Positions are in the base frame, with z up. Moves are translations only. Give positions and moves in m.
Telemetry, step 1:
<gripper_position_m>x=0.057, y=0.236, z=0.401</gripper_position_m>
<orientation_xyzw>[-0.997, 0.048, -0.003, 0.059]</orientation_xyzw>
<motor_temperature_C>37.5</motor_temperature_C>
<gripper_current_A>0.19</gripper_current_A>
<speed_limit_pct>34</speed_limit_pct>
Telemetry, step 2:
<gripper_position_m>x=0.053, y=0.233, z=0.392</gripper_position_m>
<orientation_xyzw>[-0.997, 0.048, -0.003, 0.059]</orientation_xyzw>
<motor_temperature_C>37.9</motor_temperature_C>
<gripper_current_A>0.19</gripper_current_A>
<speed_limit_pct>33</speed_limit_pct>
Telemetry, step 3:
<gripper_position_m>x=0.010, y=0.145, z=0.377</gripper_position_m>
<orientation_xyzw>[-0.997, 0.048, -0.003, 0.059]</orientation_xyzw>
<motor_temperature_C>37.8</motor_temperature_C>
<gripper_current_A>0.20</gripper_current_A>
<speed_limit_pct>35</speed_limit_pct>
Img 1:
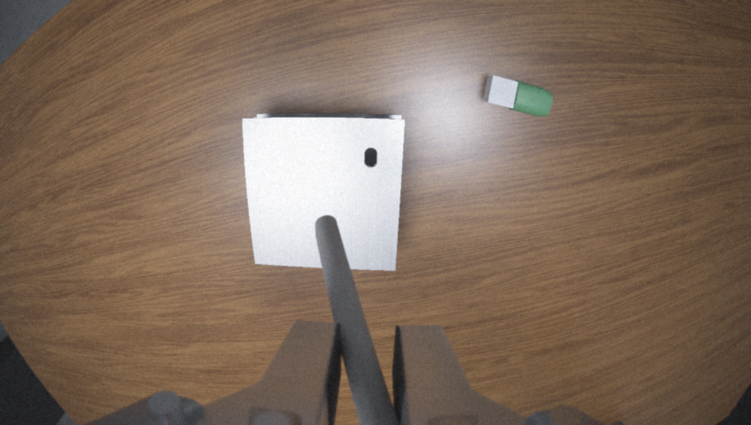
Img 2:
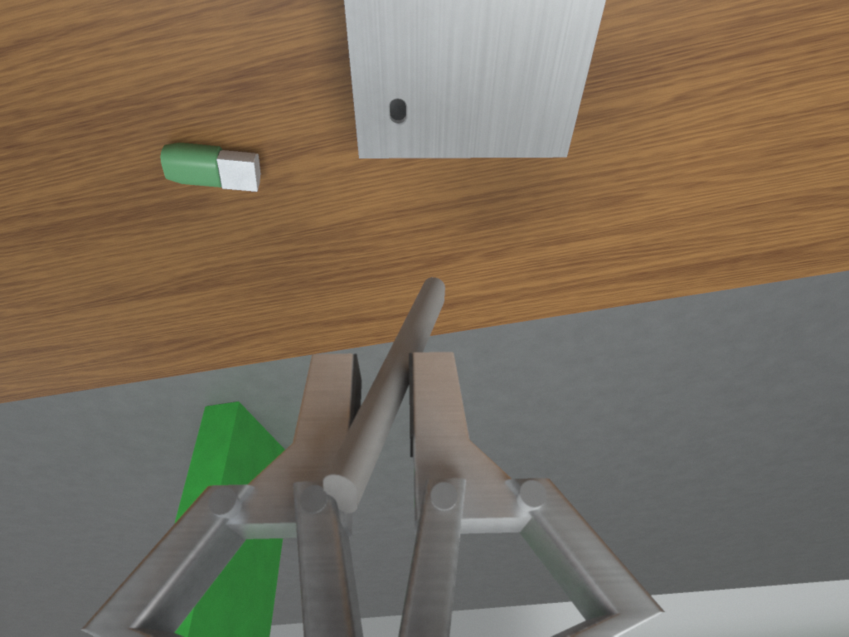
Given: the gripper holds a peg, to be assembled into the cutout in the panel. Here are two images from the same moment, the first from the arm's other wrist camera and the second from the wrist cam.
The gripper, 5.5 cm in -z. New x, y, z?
x=0.010, y=0.145, z=0.322
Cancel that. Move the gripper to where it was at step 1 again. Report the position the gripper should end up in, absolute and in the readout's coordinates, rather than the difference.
x=0.057, y=0.236, z=0.401
